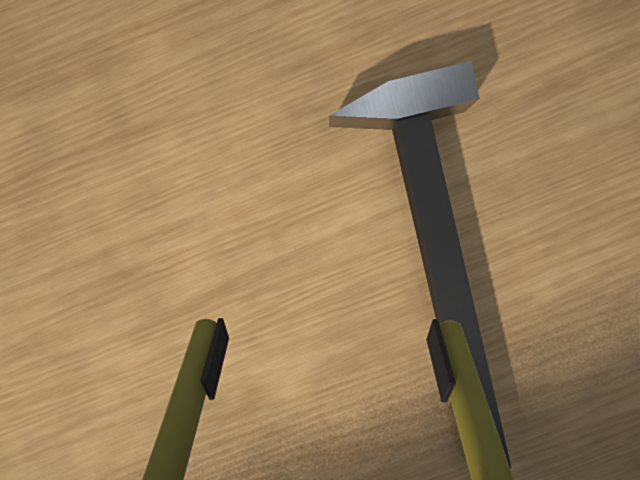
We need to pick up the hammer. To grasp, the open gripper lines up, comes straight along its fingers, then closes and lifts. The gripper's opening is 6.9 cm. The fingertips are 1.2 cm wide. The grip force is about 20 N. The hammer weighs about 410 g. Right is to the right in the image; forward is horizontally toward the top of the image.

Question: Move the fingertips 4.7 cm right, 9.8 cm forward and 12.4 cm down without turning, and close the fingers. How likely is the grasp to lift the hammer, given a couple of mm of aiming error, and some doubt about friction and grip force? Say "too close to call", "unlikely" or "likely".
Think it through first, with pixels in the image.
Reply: Open fingertips: (345, 137) and (446, 137)
Their height above the table: 0.9 cm
Way in: clear.
The fingers overlap it by 1.7 cm from their tips.
Width at the pads: 2.2 cm
Once gripped, the pads press on it head-on.
Weight: about 410 g
Center of mass: (417, 129)
The pads can hold that.
Answer: likely

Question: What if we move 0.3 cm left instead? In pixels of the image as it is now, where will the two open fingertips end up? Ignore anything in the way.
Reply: (219, 327) and (421, 328)
